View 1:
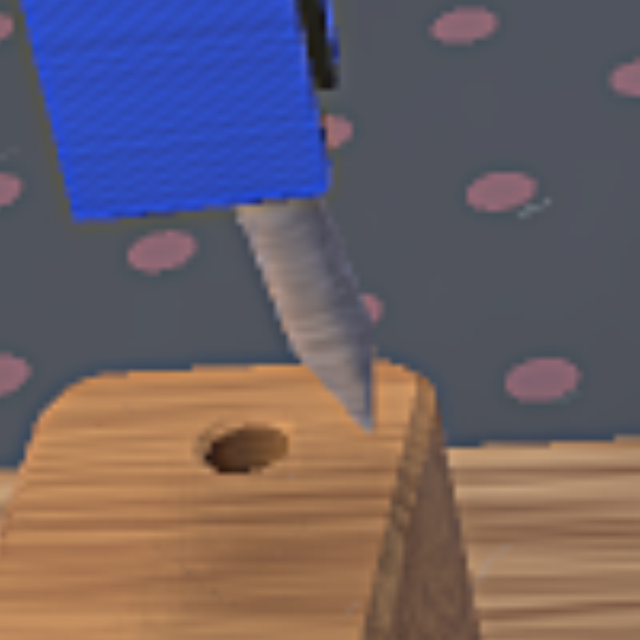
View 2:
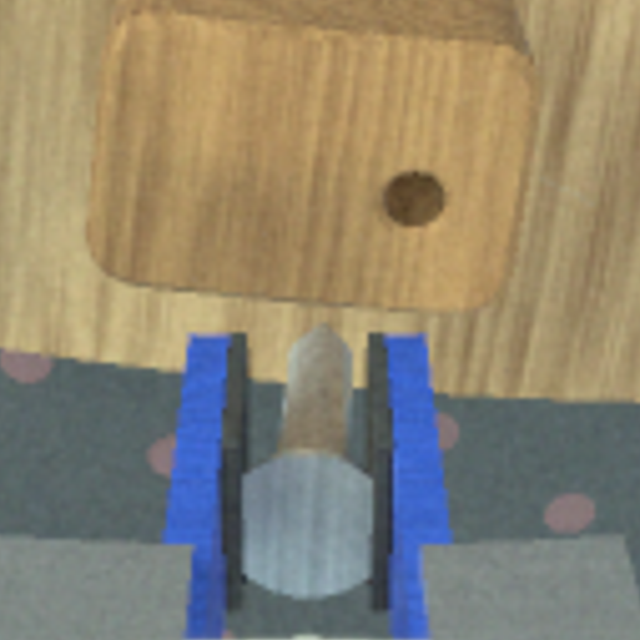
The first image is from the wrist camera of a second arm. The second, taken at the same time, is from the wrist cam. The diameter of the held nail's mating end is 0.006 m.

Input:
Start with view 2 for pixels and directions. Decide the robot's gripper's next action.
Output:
Tilt the held nail's tail end 8.4 degrees farther from the camera, pivoting on its tip. Move the held nail 9.8 mm right and 10.1 mm closer to the camera. Then guide it straight in.
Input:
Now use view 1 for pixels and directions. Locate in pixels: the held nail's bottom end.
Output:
(369, 428)
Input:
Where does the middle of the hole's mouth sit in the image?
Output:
(245, 441)
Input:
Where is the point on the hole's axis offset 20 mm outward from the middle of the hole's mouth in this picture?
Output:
(196, 220)
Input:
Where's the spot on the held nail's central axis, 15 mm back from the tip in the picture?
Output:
(305, 267)
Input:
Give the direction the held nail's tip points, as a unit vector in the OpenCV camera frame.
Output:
[0.23, 0.75, 0.61]
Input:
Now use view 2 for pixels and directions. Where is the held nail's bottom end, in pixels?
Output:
(323, 325)
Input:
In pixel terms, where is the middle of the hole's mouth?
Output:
(414, 203)
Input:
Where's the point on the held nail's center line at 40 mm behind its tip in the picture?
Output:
(308, 507)
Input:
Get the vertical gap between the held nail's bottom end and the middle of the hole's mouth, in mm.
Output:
6.3 mm
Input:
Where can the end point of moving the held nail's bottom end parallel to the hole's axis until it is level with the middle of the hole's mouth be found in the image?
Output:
(323, 295)
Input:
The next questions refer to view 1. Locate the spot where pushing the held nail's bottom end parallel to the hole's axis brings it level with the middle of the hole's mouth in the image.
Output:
(383, 497)
